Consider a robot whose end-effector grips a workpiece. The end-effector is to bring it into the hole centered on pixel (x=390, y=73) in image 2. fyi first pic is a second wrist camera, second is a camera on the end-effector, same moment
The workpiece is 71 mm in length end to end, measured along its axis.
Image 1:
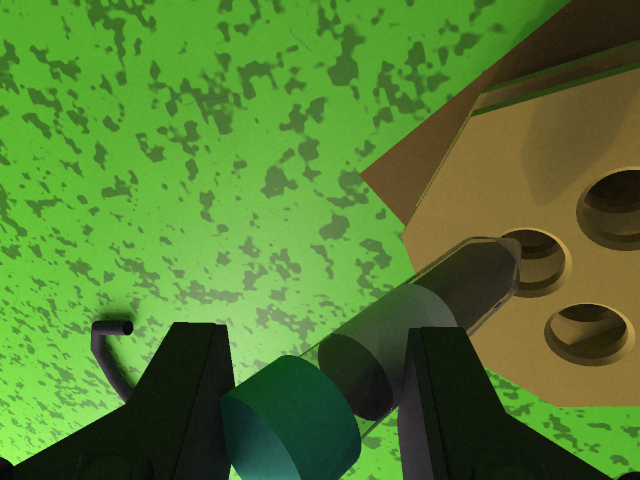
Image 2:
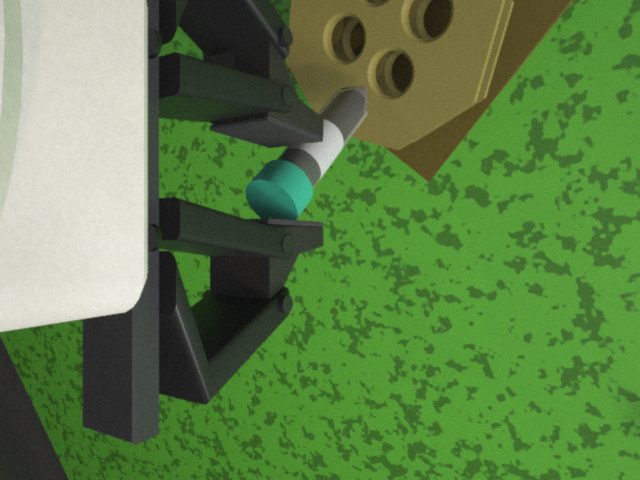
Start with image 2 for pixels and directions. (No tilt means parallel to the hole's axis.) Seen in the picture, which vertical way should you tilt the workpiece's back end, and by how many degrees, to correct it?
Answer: Up, 22°

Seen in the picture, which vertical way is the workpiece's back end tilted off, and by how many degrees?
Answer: Down, 22°

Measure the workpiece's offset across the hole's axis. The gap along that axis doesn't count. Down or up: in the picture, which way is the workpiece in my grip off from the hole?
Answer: down

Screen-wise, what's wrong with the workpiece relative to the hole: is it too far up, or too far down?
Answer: It's too far down on the screen.

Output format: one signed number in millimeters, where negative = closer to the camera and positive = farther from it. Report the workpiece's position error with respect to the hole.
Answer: 8.5

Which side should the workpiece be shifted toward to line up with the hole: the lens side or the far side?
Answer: the lens side

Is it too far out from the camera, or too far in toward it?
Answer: Too far out from the camera, 8.5 mm.
